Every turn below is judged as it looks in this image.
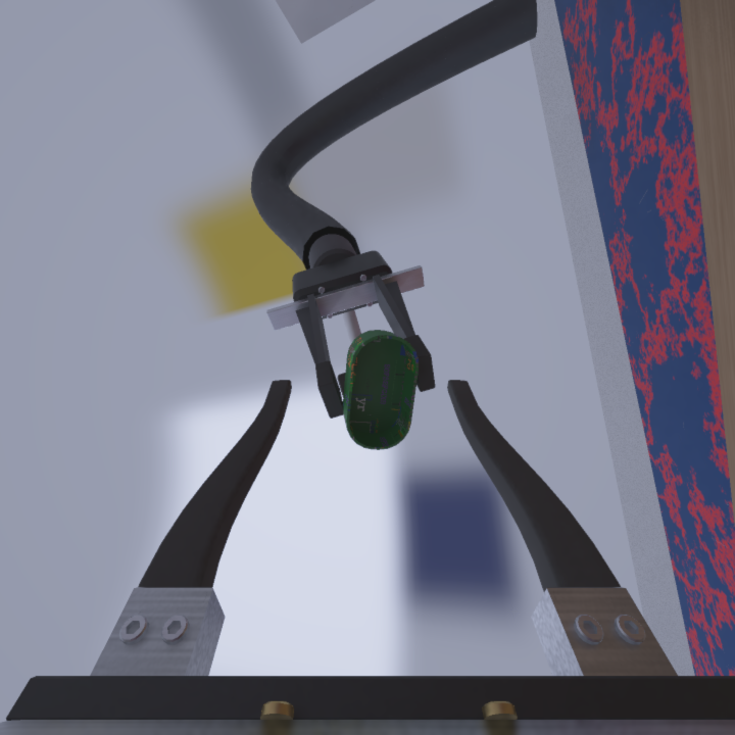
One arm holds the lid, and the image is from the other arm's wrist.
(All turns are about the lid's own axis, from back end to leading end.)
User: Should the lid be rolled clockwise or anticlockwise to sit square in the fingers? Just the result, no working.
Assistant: anticlockwise
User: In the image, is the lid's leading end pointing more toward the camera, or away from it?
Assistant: toward
